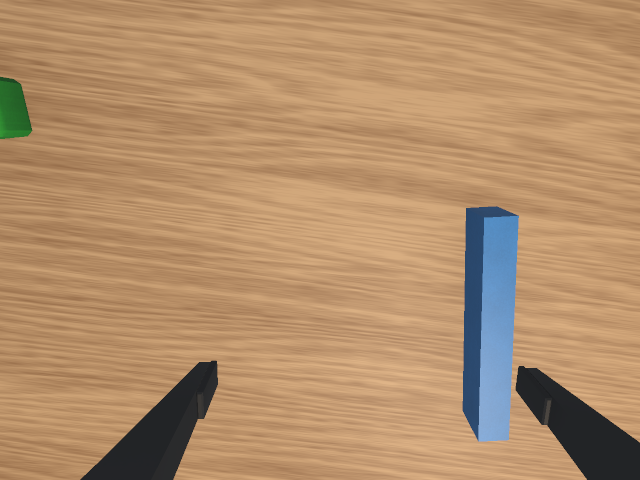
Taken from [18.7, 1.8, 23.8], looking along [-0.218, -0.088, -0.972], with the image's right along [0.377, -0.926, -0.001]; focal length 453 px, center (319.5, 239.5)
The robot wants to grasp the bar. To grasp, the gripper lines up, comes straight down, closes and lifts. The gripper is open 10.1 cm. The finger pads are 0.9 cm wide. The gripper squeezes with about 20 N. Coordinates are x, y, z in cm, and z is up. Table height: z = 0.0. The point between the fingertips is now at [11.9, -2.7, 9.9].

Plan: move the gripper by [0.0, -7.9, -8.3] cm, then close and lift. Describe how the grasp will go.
It's held firmly, and lifts cleanly.
